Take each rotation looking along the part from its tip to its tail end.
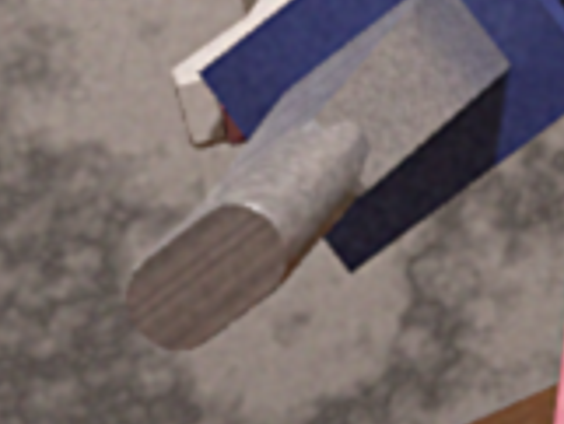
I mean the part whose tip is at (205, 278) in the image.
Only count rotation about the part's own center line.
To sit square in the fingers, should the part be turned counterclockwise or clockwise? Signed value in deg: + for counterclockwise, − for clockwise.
-23
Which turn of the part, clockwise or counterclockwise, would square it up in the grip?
clockwise
